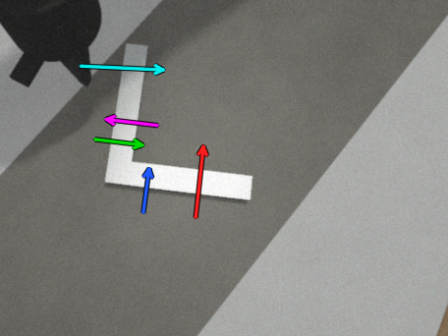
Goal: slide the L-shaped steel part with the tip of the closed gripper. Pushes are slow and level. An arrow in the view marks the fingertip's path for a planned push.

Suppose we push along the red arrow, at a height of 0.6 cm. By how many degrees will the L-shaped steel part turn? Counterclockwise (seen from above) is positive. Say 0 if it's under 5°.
26
